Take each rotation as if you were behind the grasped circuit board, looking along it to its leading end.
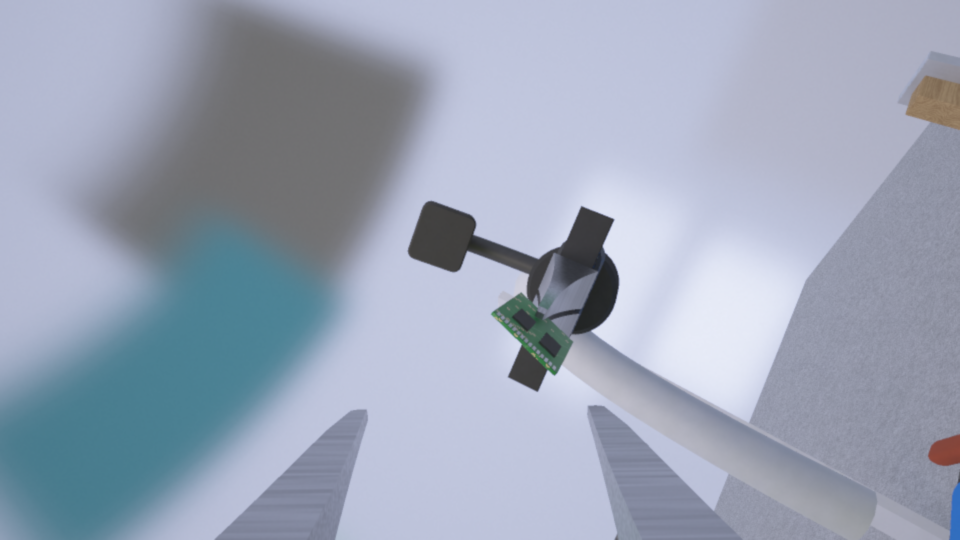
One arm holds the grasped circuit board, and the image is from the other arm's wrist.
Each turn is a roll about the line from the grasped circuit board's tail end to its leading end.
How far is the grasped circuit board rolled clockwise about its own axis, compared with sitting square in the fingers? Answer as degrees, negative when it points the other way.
-20
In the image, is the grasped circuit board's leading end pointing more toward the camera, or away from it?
Toward
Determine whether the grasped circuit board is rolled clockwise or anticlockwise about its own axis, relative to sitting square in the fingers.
Anticlockwise
